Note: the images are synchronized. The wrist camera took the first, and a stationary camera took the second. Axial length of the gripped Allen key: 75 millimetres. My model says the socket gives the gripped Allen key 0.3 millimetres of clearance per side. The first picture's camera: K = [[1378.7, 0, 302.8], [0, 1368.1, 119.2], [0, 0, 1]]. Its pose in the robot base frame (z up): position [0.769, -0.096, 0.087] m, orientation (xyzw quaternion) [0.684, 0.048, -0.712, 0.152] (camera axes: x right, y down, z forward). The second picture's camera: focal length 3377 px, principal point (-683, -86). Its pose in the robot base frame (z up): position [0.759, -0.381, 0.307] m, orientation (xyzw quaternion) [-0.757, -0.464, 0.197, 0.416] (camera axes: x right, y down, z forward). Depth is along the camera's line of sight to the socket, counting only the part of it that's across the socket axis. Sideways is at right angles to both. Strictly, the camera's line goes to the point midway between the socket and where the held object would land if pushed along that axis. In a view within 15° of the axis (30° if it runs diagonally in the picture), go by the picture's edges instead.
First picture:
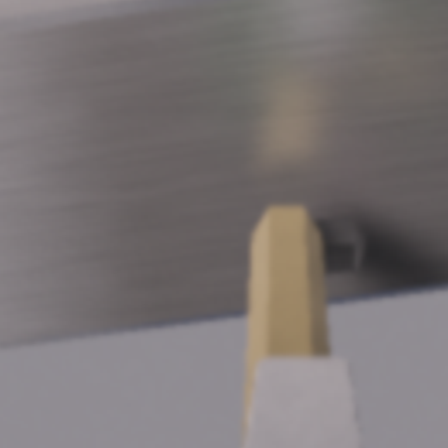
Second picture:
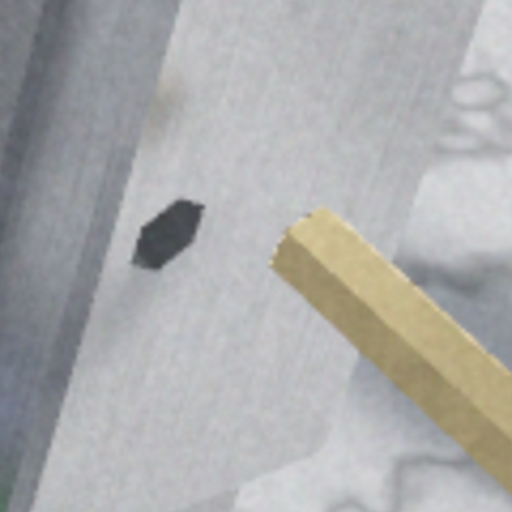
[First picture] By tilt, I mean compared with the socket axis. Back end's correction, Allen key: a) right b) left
b
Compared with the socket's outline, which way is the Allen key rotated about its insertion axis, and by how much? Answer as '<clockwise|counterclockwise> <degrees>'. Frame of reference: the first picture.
clockwise 9
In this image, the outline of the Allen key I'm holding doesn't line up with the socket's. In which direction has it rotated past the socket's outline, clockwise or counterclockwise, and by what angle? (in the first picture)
Clockwise, 9°.
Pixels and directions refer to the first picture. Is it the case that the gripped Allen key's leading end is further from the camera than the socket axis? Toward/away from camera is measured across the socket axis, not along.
no
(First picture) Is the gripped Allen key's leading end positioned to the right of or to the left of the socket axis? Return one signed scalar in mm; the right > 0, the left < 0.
-6
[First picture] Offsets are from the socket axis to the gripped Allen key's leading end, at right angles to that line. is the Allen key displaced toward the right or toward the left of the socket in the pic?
toward the left
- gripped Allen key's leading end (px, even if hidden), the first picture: (286, 233)
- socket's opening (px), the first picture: (333, 245)
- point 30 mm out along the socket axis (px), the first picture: (334, 338)
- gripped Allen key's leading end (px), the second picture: (302, 238)
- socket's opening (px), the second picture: (167, 235)
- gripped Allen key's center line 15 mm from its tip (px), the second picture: (410, 339)
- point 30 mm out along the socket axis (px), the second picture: (382, 430)
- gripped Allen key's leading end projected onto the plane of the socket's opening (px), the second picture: (230, 176)
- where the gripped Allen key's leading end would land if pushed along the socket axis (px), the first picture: (288, 207)
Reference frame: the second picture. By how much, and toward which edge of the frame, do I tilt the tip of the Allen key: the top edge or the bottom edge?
2° toward the bottom edge
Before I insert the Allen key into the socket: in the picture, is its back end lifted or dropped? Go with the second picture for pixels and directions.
Dropped
